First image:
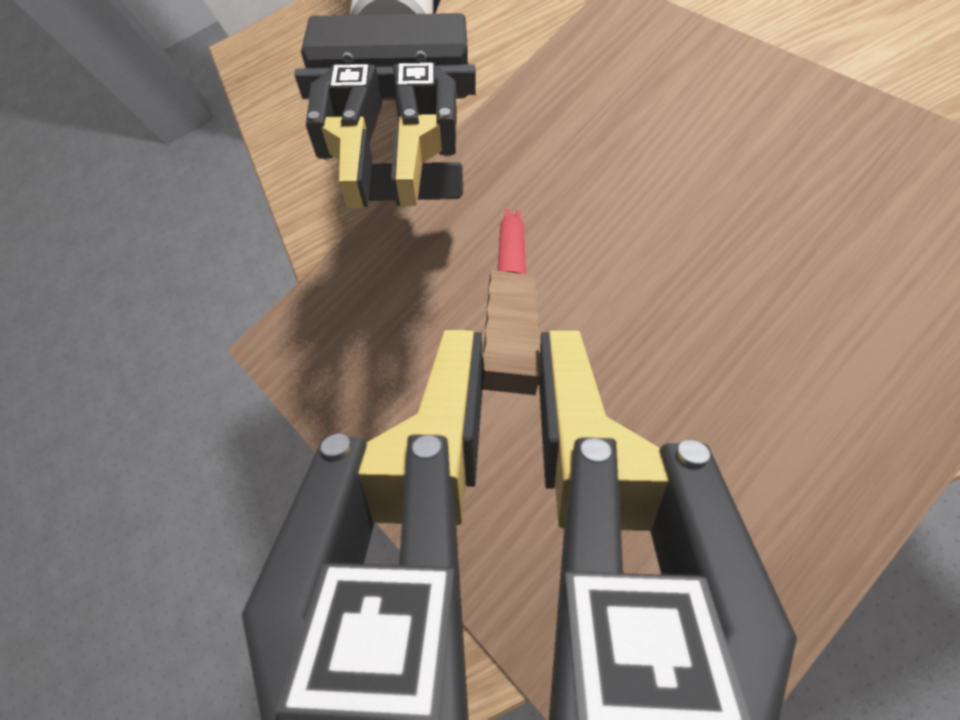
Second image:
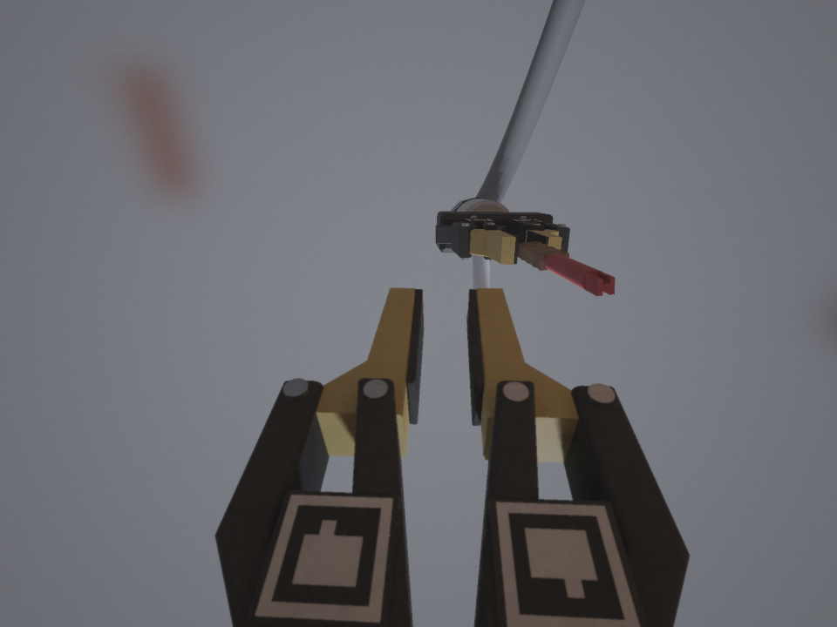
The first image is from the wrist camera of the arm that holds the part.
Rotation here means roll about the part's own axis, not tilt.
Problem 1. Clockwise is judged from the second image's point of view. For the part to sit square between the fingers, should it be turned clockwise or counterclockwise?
Clockwise
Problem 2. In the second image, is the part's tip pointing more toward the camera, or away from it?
Toward
